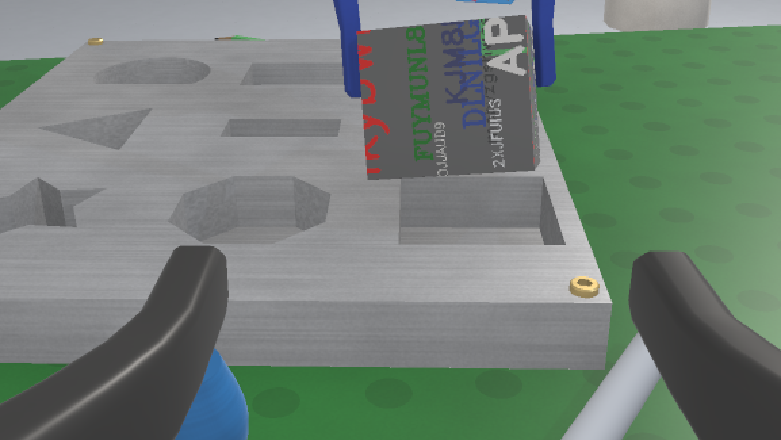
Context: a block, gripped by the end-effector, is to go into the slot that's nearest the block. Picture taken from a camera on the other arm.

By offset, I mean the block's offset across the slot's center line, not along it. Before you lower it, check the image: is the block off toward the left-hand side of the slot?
Yes
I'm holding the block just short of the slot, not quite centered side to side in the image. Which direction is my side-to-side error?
Leftward.
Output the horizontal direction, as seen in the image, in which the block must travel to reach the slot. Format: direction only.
right
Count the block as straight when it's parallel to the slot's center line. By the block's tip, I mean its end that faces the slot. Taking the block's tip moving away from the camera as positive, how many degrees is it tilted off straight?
-21°
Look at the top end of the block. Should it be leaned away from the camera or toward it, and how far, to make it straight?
Toward the camera, 21 degrees
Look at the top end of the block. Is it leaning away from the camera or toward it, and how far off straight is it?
Away from the camera, 21 degrees
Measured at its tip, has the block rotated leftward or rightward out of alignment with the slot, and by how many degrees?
Rightward, 6°
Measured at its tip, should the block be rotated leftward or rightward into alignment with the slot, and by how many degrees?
Leftward, 6°
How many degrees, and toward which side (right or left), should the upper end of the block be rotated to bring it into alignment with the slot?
6° to the right
